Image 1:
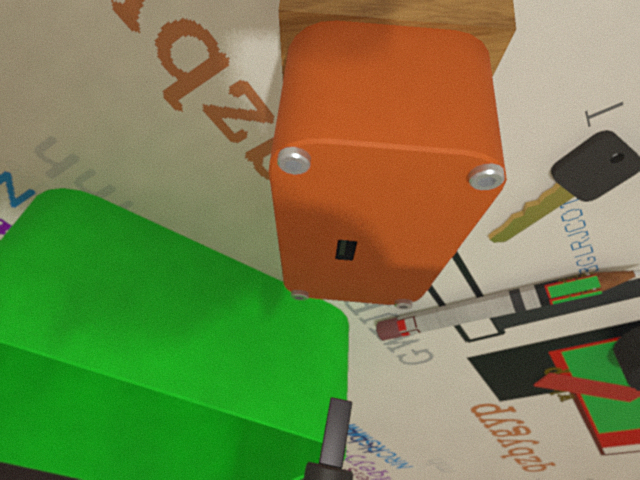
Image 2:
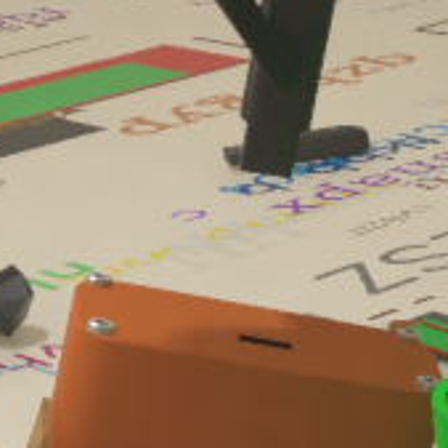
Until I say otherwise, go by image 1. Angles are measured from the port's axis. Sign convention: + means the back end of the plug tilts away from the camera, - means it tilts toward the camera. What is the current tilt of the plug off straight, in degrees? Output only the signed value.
-3
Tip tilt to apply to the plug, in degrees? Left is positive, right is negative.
+7°
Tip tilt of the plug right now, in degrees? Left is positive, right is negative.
-7°
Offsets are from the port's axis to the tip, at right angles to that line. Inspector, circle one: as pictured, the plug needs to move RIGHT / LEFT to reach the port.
Left
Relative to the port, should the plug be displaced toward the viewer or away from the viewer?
Away from the viewer
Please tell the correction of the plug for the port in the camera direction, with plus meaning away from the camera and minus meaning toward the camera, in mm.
+8.7 mm
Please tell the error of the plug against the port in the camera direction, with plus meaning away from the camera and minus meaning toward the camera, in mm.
-8.7 mm
